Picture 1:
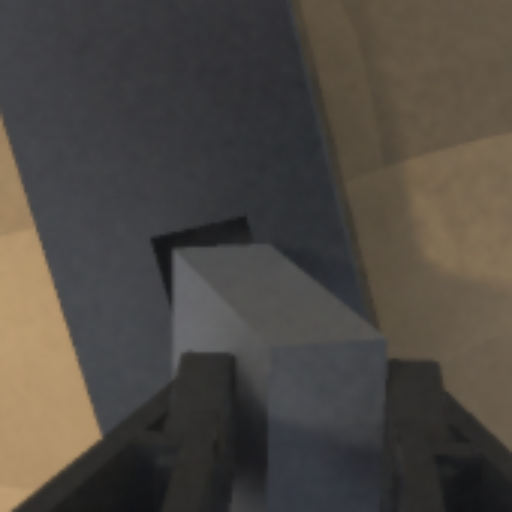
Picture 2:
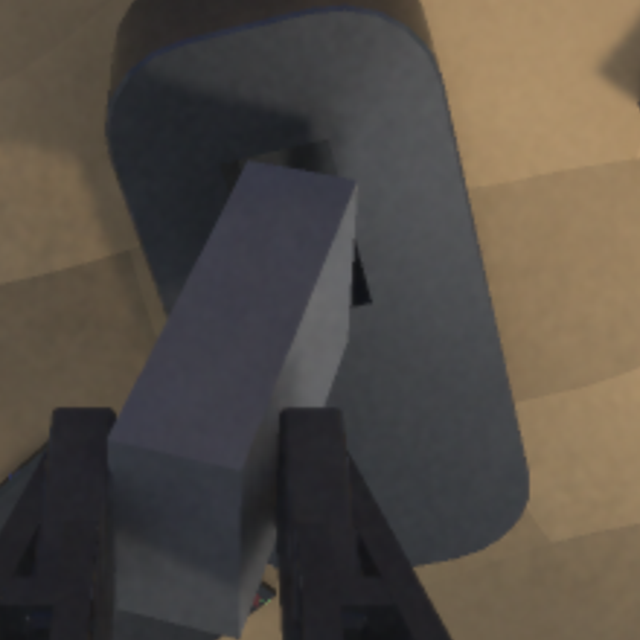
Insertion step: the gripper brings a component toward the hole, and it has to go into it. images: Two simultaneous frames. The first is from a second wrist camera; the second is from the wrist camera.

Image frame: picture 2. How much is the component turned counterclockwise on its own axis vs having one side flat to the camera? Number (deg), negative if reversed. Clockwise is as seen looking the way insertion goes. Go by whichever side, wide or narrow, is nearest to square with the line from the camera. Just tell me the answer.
16.1
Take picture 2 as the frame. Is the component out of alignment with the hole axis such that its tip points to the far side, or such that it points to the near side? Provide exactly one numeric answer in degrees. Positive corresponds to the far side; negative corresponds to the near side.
-3.1
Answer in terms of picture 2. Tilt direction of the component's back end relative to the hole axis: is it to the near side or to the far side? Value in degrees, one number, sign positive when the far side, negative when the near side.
3.1
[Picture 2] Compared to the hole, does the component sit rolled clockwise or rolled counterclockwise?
Clockwise
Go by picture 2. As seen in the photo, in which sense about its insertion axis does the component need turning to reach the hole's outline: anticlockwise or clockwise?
anticlockwise
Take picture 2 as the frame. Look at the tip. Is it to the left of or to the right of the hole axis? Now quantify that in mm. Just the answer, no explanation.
0.0 mm
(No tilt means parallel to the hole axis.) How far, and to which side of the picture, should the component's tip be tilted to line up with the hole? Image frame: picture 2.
18.3° to the left
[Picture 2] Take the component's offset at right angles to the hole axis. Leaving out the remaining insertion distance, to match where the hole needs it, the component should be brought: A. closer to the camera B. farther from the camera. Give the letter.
B
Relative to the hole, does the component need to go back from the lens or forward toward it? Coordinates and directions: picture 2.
Back from the lens, 1.0 mm.
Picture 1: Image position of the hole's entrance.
(221, 311)
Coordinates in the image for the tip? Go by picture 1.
(220, 336)
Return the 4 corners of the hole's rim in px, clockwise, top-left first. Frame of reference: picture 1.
(150, 237), (246, 215), (291, 383), (198, 404)
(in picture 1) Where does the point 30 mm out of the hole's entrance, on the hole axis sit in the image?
(199, 428)
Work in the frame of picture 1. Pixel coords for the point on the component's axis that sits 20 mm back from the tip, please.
(273, 394)
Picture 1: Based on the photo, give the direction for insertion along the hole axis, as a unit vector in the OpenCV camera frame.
[0.01, -0.34, 0.94]
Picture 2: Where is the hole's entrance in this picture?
(298, 235)
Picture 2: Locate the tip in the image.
(299, 253)
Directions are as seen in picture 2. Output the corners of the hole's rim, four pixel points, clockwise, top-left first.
(219, 164), (328, 138), (372, 303), (270, 325)
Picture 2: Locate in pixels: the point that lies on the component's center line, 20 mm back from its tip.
(237, 399)
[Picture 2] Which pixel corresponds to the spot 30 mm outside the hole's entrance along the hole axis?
(317, 446)
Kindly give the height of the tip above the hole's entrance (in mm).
4.5 mm
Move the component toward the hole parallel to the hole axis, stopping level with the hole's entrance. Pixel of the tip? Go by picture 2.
(296, 226)
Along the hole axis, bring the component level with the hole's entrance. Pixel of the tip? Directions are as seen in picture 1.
(223, 321)
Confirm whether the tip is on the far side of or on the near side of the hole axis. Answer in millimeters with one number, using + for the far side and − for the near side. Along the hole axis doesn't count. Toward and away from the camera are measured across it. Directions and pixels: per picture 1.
1.0
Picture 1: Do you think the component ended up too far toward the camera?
No
